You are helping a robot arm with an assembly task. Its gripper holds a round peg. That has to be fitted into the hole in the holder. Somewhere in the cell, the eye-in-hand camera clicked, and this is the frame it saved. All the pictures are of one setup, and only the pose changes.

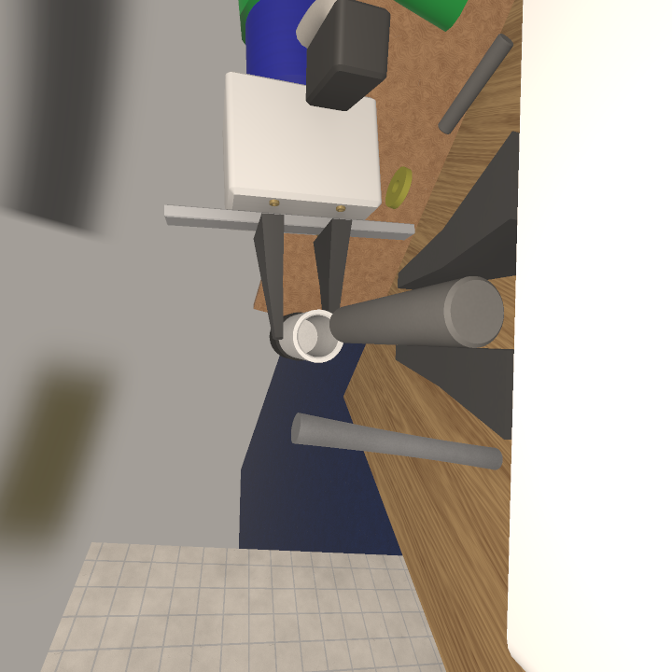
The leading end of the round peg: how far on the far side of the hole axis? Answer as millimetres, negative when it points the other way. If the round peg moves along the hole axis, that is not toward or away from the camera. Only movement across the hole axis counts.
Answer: 10

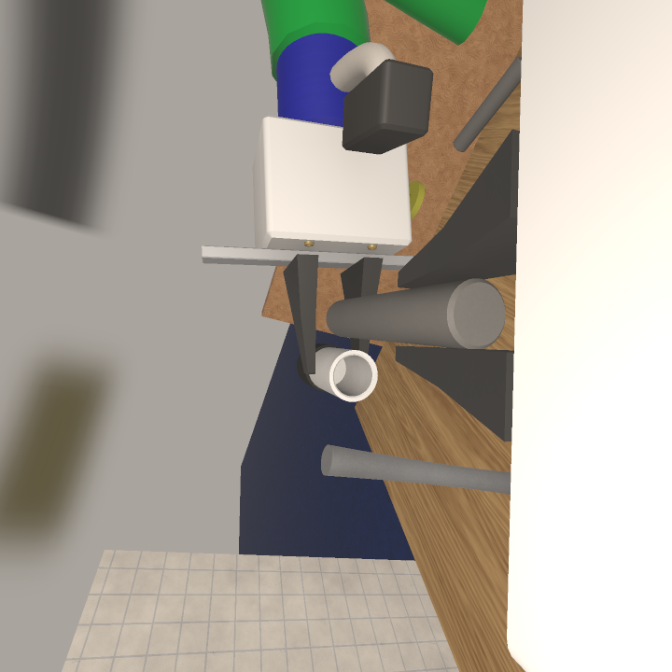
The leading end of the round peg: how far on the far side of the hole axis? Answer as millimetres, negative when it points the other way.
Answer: -12

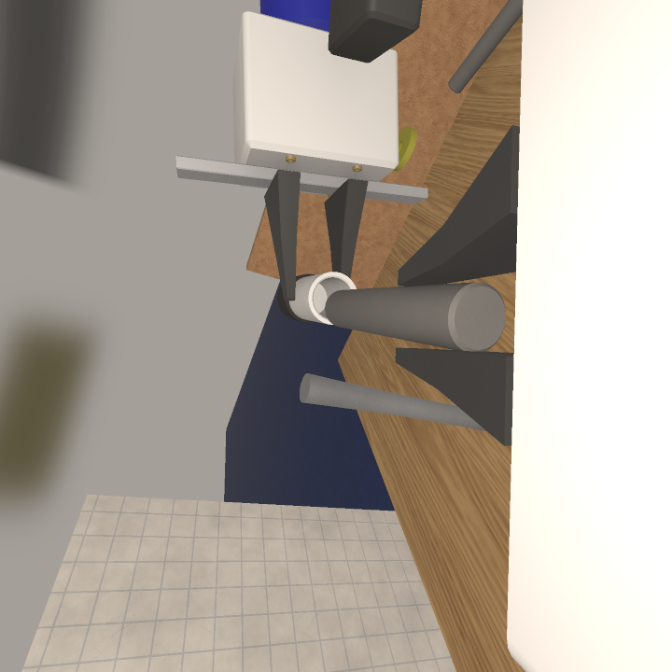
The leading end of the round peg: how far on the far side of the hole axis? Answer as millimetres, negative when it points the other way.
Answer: 0

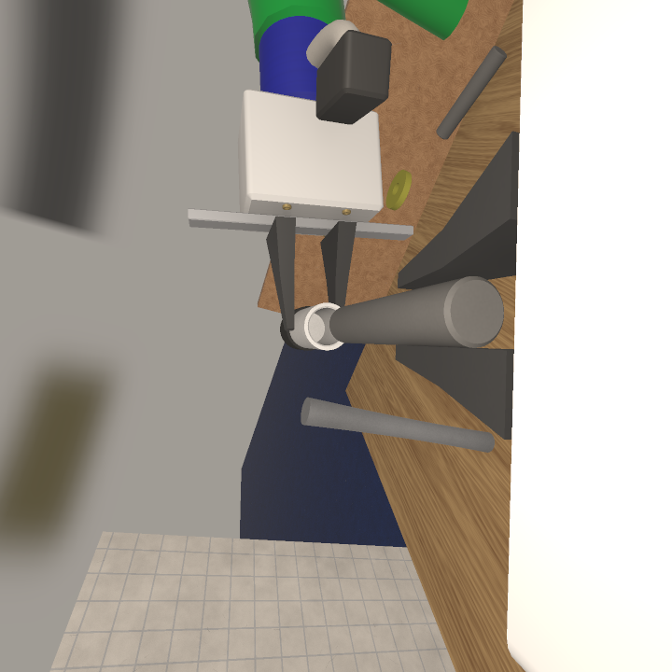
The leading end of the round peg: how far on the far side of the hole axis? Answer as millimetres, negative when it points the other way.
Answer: 0
